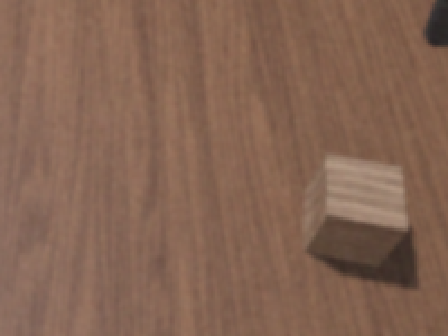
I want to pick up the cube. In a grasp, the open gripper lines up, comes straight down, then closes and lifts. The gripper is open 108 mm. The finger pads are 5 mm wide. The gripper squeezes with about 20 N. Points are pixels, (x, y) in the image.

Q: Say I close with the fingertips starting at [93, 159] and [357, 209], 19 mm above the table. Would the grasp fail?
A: Yes.
